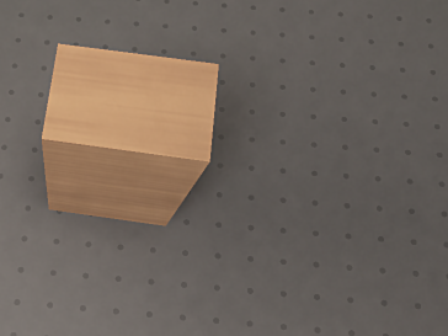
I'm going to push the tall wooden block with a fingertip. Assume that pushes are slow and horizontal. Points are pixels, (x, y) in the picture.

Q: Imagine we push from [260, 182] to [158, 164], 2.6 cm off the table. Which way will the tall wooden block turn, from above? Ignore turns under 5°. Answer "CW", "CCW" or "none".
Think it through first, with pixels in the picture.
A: In the picture, it goes mostly left.
The center of mass is at [120, 148]. Projected to the push's height, it's at [118, 156].
The push's line passes through the center of mass.
Pushing left, through the center of mass, slides it with almost no turn.
Answer: none
